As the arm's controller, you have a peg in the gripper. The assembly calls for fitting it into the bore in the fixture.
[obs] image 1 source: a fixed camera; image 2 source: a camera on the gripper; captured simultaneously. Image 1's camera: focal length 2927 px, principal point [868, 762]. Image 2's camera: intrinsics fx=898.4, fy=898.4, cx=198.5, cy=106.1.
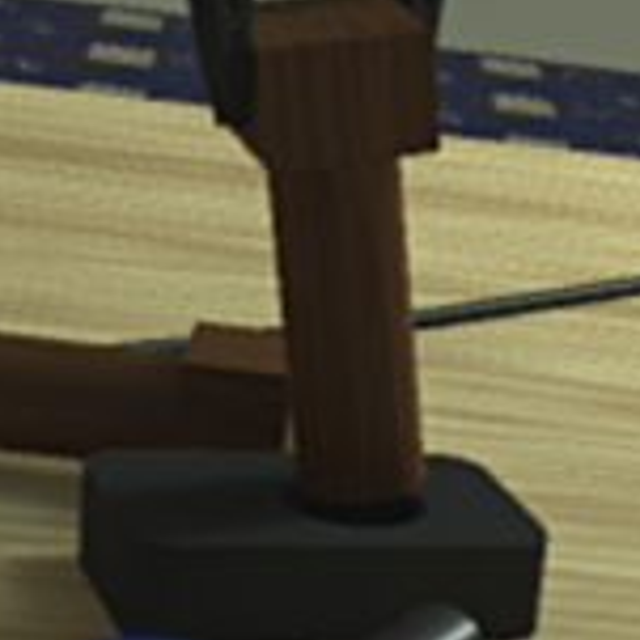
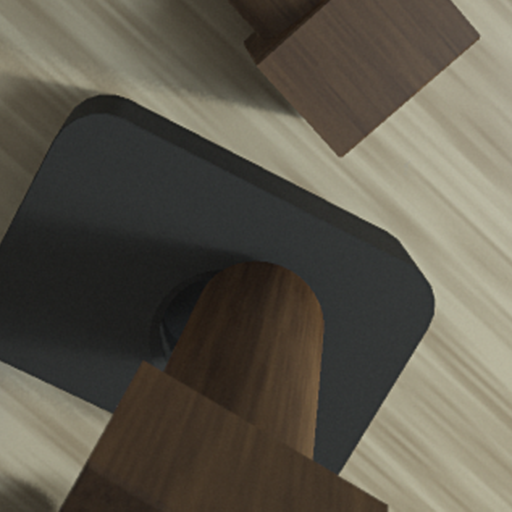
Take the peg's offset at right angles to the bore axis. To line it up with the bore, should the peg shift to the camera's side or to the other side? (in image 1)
the camera's side
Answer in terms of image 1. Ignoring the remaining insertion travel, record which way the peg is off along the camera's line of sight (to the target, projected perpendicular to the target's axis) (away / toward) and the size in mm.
Away, 8.0 mm
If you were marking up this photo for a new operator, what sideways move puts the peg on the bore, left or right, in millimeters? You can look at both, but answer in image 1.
Left, 1.4 mm
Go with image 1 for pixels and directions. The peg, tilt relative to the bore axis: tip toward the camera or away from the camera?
away
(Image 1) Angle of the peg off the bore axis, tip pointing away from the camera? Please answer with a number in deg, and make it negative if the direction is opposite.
6
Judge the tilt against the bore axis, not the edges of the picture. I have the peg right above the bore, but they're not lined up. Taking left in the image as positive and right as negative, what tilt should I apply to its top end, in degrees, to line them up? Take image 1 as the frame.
-10°
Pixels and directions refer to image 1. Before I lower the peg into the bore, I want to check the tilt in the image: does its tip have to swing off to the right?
No
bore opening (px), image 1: [352, 501]
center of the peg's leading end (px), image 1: [361, 477]
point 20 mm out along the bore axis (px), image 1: [361, 404]
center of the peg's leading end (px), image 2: [258, 323]
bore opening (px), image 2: [223, 339]
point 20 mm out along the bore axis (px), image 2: [228, 390]
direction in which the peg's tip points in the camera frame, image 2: [0.17, -0.14, 0.98]
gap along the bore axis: 2.6 mm
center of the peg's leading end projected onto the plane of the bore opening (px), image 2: [257, 318]
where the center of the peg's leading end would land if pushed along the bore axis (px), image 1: [360, 489]
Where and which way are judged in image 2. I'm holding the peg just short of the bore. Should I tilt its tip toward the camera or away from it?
Toward the camera.
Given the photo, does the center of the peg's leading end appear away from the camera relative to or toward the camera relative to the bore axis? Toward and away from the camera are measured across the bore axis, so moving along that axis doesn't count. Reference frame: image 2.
toward
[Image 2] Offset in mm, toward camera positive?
3.5 mm
